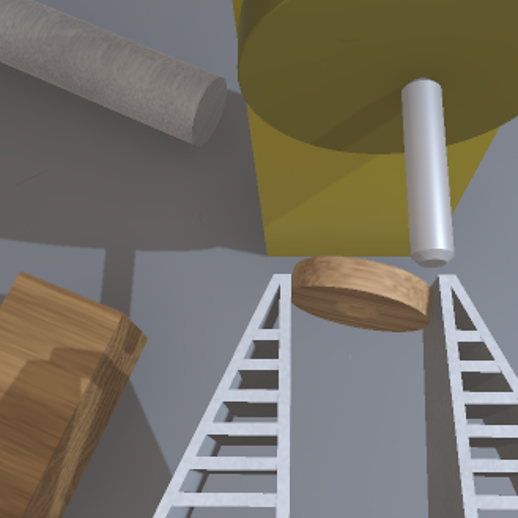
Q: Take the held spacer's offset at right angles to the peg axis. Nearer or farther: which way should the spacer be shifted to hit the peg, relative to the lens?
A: Farther
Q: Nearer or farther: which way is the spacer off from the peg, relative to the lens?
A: Nearer
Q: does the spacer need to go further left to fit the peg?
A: no
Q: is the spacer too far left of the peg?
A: yes
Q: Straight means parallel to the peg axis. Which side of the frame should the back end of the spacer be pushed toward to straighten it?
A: Right
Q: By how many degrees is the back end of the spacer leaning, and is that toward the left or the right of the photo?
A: 12°, toward the left.
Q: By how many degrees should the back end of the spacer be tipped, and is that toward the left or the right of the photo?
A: 12°, toward the right.
